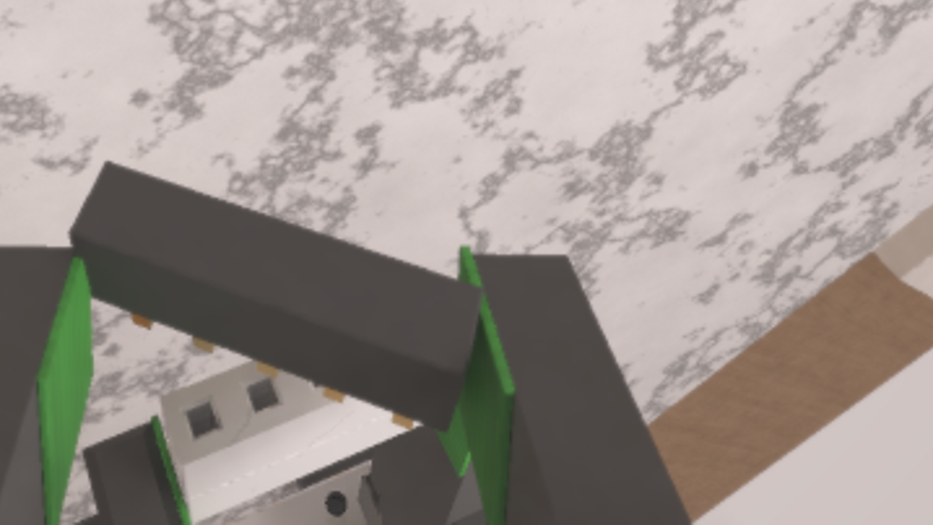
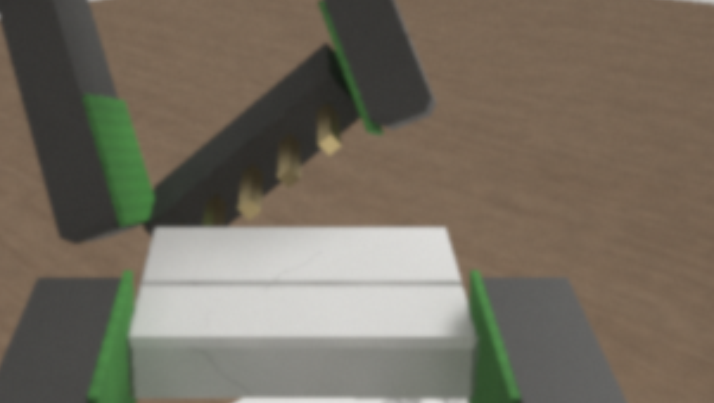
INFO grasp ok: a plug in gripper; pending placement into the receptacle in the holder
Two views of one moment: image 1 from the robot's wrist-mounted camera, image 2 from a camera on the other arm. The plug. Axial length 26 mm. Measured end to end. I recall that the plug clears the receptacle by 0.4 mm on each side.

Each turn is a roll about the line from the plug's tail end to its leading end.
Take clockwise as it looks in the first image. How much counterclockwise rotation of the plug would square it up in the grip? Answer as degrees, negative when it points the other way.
19
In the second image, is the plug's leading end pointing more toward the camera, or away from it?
toward
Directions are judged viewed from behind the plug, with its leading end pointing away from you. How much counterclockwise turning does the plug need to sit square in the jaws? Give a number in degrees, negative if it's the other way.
19
